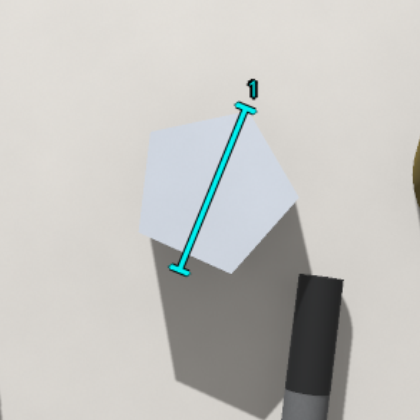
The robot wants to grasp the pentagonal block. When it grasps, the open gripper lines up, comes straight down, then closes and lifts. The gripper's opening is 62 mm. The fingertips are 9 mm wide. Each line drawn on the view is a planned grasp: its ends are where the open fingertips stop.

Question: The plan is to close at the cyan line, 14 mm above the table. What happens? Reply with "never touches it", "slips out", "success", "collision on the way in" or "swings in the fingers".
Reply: success
